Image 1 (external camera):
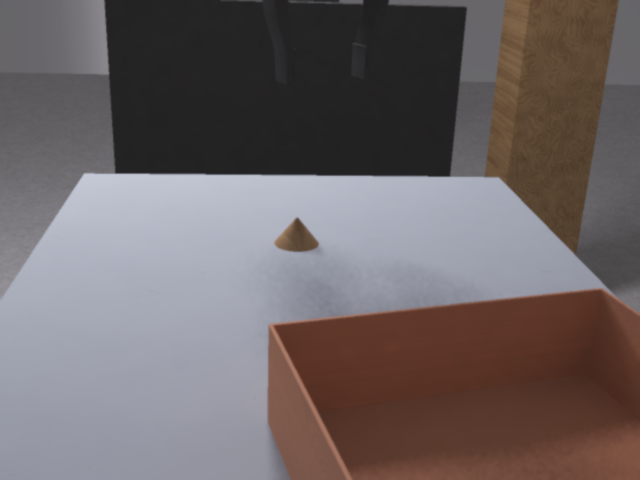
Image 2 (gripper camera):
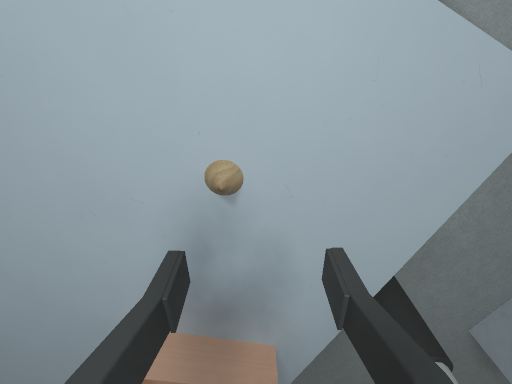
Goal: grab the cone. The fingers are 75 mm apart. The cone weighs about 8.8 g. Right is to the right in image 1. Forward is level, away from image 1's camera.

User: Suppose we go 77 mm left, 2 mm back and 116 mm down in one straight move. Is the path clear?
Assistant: Yes.
